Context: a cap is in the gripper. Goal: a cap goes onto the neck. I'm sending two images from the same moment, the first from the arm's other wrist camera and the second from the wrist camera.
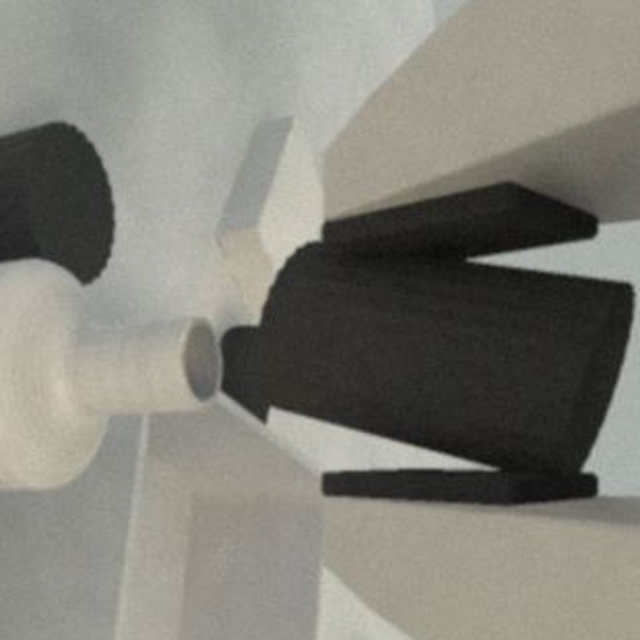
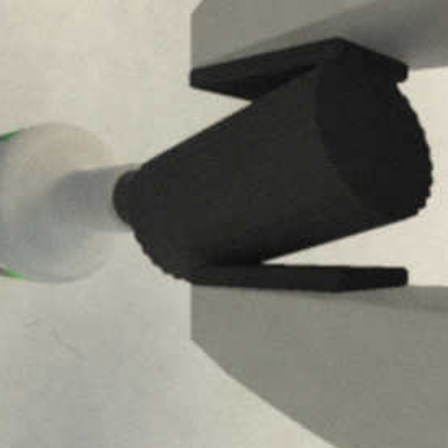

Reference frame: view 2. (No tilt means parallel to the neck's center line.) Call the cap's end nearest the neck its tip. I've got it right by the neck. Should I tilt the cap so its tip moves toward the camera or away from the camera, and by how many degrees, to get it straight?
Tip away from the camera, 5°

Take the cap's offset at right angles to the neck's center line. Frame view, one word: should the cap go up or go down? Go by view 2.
up

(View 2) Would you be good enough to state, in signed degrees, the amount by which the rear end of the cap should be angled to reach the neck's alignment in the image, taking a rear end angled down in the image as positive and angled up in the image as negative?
+16°

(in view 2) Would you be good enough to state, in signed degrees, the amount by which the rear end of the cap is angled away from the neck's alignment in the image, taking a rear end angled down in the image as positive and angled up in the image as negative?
-16°

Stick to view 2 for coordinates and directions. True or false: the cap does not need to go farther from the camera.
False

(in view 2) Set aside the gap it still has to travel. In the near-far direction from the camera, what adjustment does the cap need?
Move it farther from the camera.

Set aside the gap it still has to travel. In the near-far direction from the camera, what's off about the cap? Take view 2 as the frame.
It's too near the camera.
